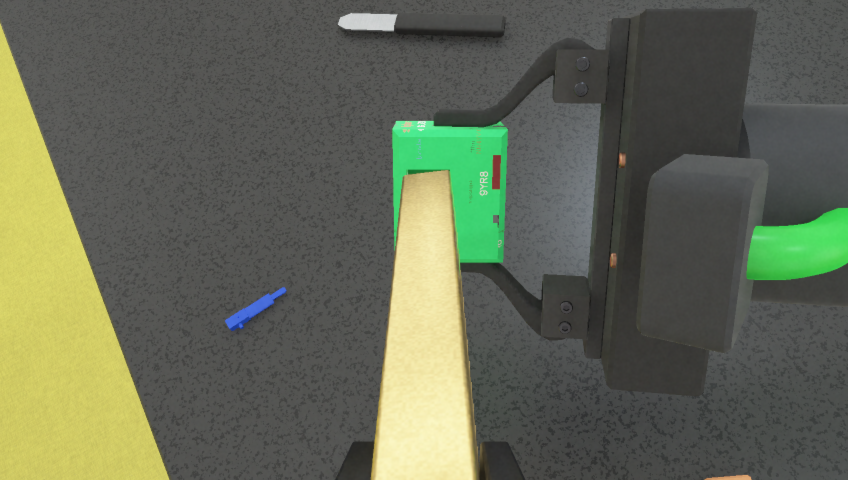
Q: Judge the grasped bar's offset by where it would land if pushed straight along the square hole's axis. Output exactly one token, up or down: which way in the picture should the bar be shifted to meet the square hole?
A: down
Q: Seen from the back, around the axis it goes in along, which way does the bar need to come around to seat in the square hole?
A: Clockwise
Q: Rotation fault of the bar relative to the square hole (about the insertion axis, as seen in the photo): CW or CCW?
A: CCW
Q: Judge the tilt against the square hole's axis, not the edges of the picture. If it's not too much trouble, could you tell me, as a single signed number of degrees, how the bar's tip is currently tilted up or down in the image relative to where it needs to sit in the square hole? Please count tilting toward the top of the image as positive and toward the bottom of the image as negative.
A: +10°
